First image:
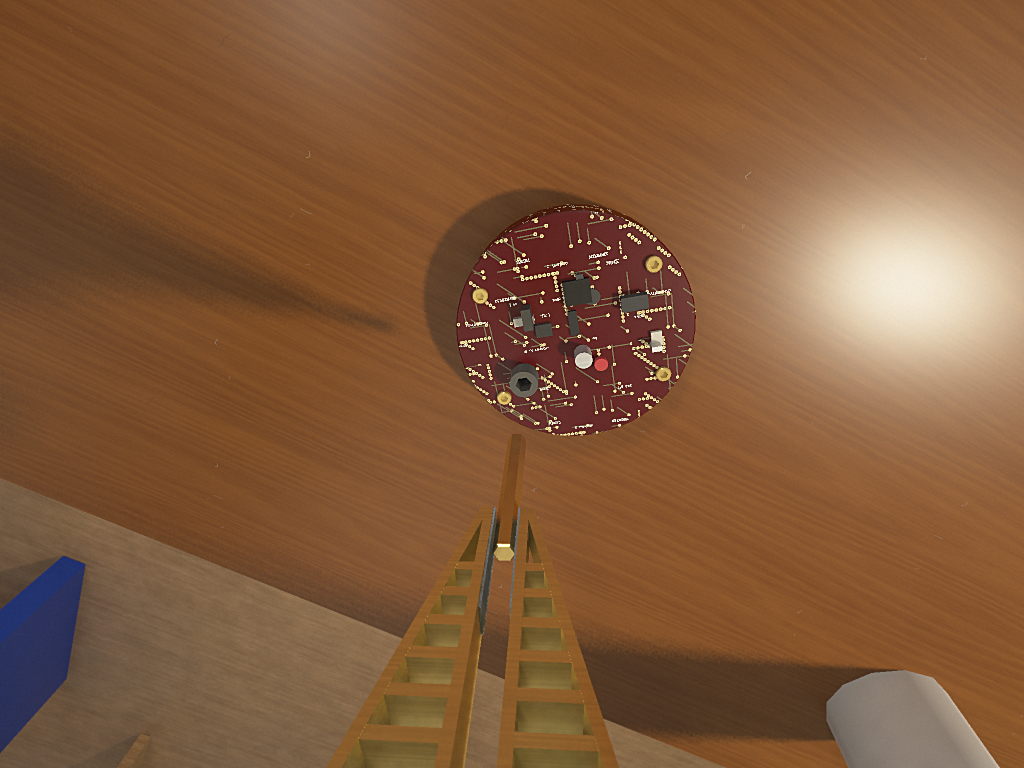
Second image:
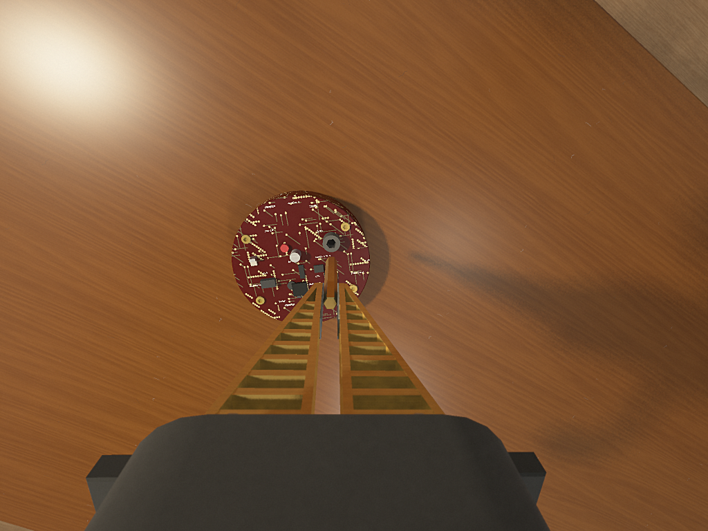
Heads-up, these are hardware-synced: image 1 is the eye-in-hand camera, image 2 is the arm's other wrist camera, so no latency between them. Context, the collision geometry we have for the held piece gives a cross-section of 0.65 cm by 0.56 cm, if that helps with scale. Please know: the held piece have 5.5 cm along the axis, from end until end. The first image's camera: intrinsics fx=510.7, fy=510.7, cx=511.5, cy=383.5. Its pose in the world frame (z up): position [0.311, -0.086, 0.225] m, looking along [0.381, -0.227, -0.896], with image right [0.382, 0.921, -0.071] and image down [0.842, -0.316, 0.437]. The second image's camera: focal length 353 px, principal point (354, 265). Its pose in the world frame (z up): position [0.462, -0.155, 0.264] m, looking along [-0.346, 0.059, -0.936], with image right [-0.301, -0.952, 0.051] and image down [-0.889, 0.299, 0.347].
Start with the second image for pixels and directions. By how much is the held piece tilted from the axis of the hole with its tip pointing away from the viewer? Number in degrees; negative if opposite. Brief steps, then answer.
Tip at (331, 261)
50 mm back along its center line: (330, 298)
If it were straight, that would be at (330, 298)
The difference has a component of 0.0 px away from the viewer
At about 2.03 px/mm, that's 0.0 / 2.03 = 0.0 mm
Its back end leans asin(0.0 / 50) = 0° that way
Answer: 0
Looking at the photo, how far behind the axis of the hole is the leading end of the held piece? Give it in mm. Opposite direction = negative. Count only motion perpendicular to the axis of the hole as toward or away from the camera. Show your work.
The second image: tip at (331, 261), hole at (331, 243)
The first image: tip at (517, 440), hole at (523, 384)
Let g be the gap along the axis, d the offset away from the second image's camera, and s the offset to the right in the second image
s ≈ 0.3 mm
In the second image it looks 10.0 mm out along the axis: 0.29 g + 0.96 d = 10.0
In the first image it looks 19.9 mm out along the axis: 0.44 g - 0.89 d + 0.12 s = 19.9
Solving: g = 41.1 mm, d = -2.0 mm
Answer: -2.0
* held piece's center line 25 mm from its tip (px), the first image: (512, 483)
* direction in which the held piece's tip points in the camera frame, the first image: [0.07, -0.44, 0.90]
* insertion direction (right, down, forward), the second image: [-0.05, -0.35, 0.94]
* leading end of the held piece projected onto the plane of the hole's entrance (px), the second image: (331, 241)
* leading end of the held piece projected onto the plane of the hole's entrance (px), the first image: (523, 388)
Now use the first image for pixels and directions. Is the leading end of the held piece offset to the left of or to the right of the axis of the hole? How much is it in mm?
0.1 mm left
